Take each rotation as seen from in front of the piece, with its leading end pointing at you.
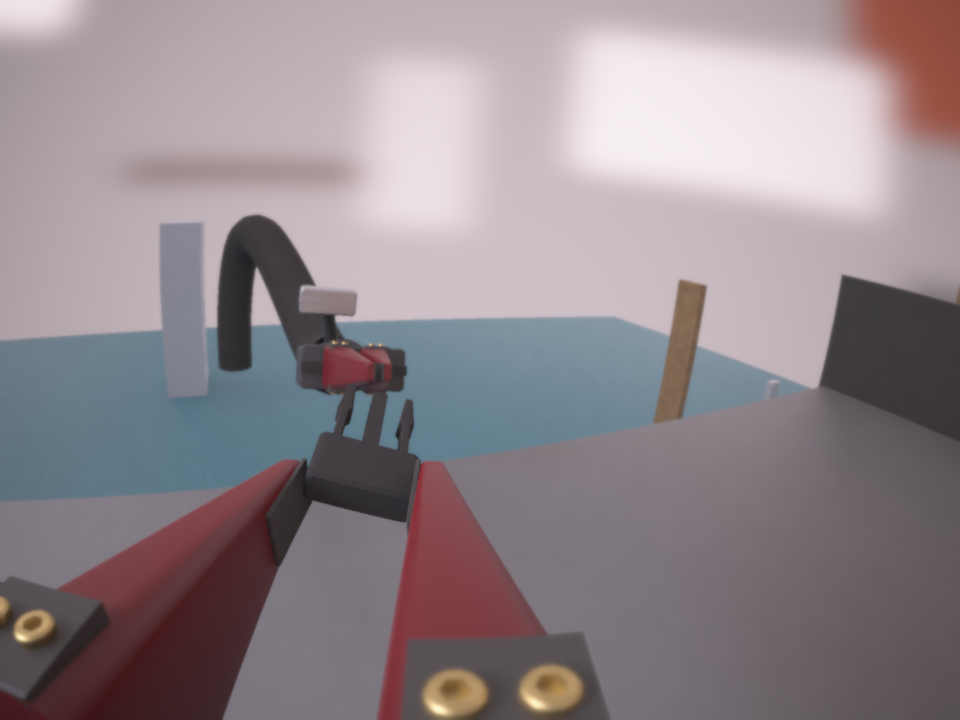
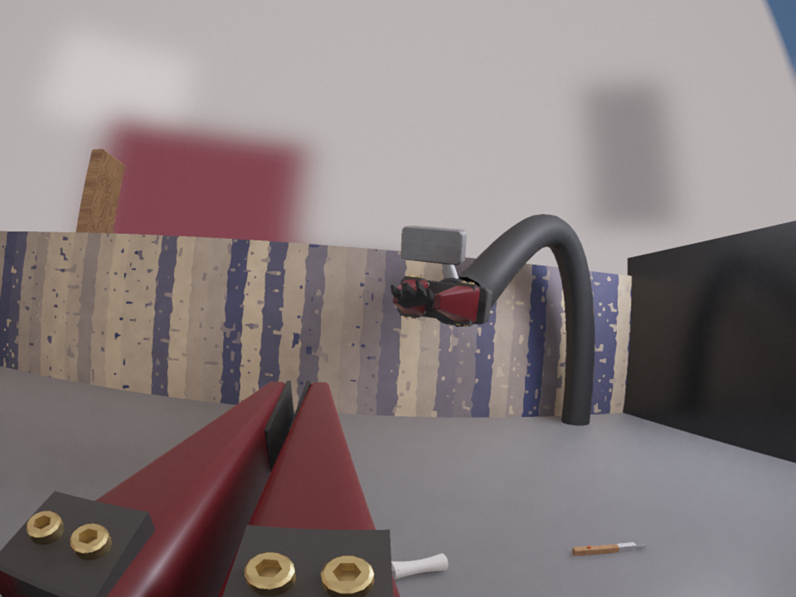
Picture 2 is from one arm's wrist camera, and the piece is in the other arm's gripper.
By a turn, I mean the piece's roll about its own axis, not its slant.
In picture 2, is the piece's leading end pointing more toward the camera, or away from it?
Toward
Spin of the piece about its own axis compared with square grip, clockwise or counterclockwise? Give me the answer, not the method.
Counterclockwise
